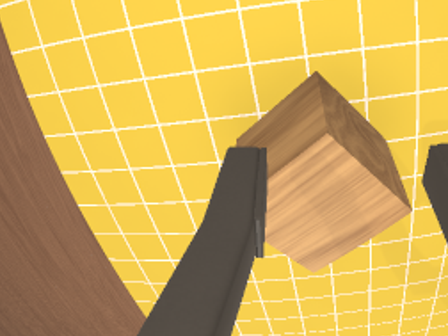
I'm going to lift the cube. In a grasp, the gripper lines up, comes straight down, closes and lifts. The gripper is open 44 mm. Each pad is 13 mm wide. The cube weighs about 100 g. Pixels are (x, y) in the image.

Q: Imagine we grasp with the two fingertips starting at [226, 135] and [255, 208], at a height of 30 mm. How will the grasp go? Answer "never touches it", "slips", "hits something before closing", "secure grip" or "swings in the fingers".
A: slips
